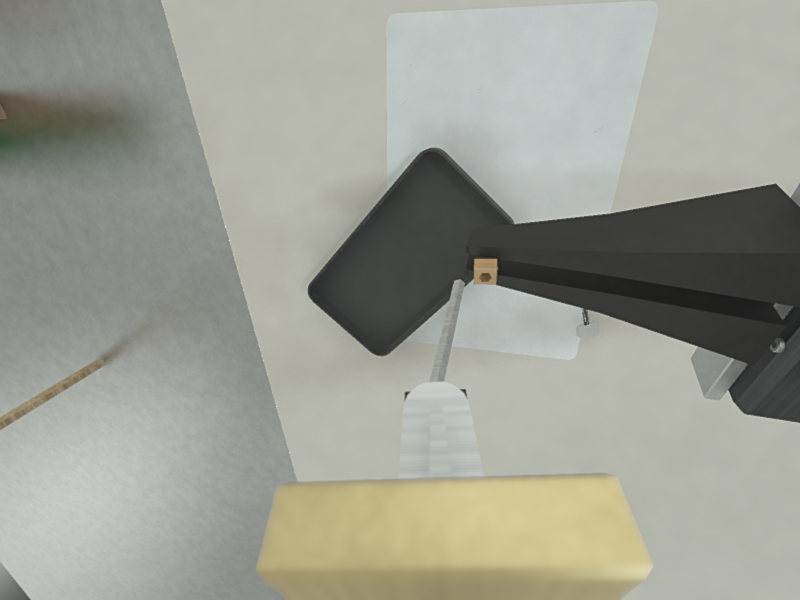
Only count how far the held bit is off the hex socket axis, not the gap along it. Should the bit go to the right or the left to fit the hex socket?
It should go to the right.
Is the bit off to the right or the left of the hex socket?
It's off to the left.
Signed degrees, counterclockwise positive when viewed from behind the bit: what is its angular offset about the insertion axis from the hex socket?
+18
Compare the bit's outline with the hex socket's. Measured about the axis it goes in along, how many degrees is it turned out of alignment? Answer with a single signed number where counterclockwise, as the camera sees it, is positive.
+18 degrees
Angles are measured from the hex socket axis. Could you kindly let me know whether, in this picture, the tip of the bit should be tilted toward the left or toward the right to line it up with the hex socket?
The tip should be tilted toward the left.
